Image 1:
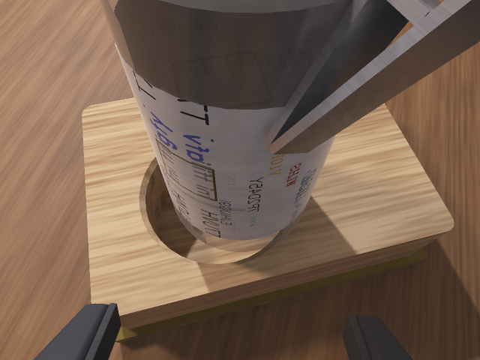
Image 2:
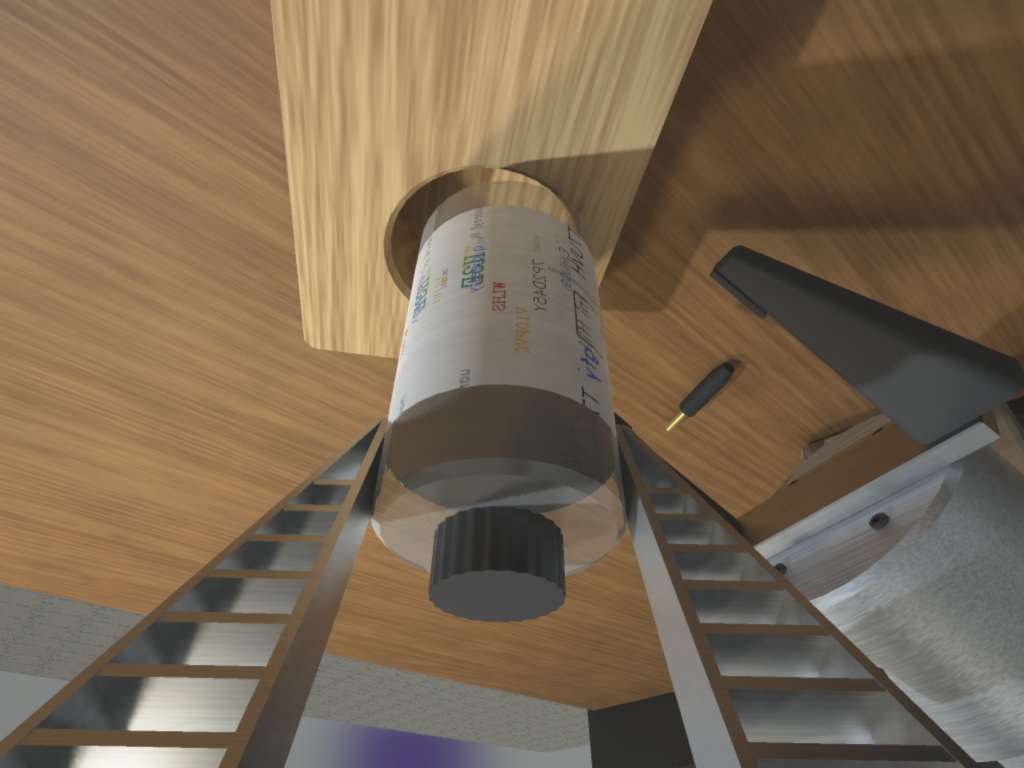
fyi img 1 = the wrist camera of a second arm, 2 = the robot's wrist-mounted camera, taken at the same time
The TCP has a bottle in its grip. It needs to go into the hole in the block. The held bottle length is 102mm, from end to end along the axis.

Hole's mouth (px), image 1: (217, 190)
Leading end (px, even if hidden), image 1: (239, 189)
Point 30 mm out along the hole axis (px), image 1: (213, 148)
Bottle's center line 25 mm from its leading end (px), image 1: (240, 152)
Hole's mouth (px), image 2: (485, 258)
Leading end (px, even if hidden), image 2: (506, 254)
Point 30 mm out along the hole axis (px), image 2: (483, 325)
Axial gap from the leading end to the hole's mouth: 6.7 mm
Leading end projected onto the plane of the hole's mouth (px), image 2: (506, 240)
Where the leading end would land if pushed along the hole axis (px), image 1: (239, 197)

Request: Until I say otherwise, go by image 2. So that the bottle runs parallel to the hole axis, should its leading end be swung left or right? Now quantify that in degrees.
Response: 1 degree left

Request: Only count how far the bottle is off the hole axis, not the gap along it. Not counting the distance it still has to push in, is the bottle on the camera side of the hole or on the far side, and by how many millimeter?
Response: On the camera side, 6.8 mm.

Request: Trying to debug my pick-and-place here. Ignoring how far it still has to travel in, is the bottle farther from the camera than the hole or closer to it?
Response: Closer

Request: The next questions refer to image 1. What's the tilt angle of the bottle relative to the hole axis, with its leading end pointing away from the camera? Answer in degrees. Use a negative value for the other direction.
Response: -1
